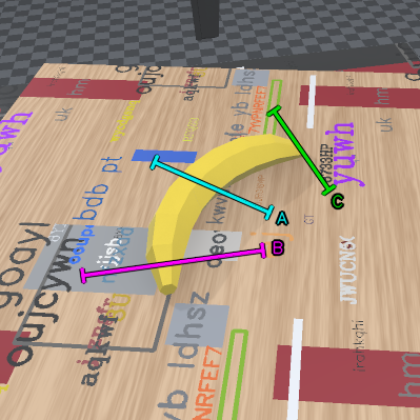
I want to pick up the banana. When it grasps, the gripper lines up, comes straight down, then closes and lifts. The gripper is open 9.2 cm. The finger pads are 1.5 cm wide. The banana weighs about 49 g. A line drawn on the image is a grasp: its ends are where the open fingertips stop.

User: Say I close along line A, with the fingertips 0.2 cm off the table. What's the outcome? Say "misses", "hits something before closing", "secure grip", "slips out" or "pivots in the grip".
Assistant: secure grip
